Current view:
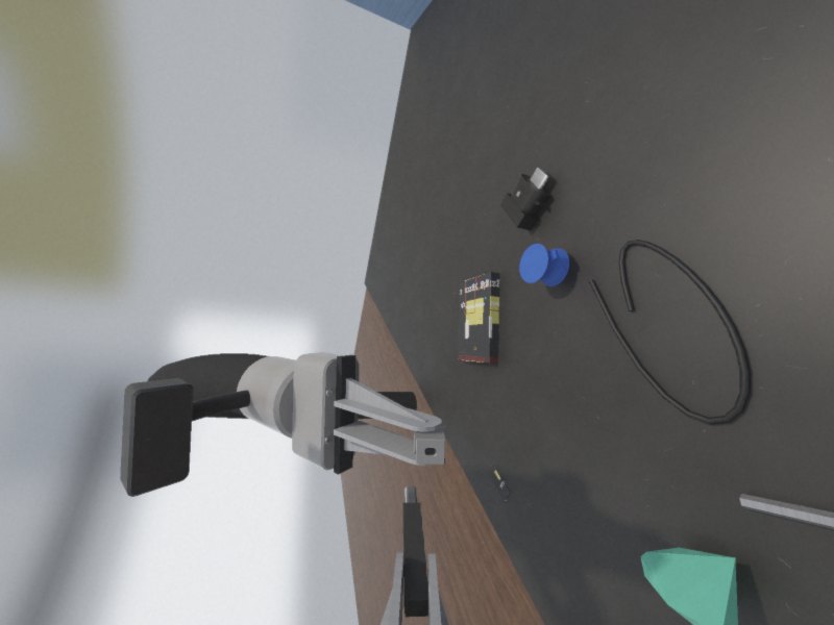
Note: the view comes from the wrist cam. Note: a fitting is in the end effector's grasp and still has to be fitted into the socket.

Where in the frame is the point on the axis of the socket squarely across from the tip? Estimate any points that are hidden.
[431, 457]

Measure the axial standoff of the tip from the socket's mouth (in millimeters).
6.7 mm

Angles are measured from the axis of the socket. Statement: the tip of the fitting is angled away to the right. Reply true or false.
false

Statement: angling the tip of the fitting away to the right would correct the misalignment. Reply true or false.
true

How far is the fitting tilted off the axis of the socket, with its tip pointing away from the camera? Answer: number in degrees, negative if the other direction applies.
-5

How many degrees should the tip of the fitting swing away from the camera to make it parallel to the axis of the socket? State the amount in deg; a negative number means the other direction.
5

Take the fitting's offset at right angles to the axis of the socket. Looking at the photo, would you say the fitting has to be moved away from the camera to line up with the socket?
No

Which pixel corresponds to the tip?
[410, 489]

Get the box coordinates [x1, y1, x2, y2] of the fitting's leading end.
[405, 485, 416, 492]

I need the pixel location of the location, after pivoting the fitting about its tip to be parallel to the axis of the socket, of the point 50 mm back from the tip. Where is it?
[407, 565]

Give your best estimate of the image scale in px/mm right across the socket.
1.8

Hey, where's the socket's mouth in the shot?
[430, 452]

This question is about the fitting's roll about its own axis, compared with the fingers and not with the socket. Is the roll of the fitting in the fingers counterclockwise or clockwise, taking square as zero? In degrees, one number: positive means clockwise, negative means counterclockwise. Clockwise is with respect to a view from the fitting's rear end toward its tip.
0
